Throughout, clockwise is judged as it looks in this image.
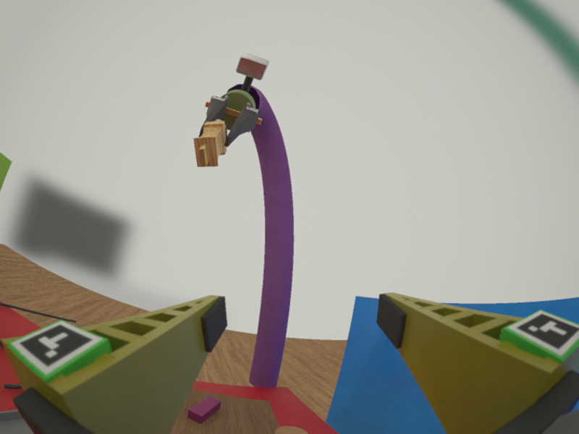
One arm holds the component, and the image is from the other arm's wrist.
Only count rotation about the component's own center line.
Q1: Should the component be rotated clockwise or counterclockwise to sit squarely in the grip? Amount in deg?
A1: Clockwise, 21°
